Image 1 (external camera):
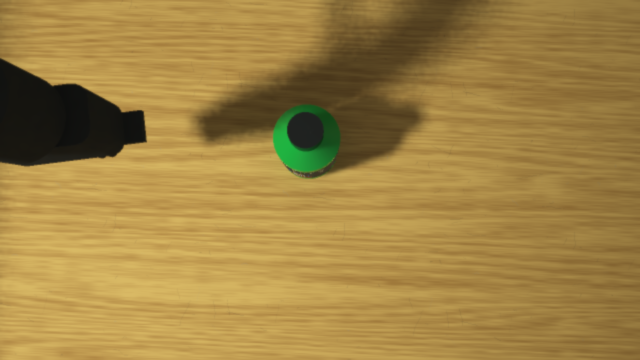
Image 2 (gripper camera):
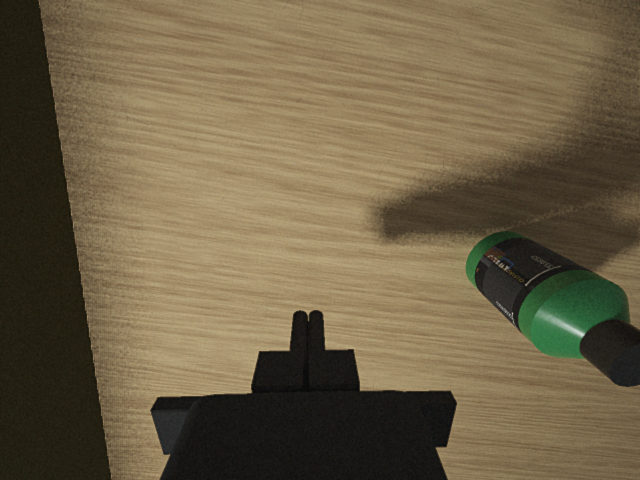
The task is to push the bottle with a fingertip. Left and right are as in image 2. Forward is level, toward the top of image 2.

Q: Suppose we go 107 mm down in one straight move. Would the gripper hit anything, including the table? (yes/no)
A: yes
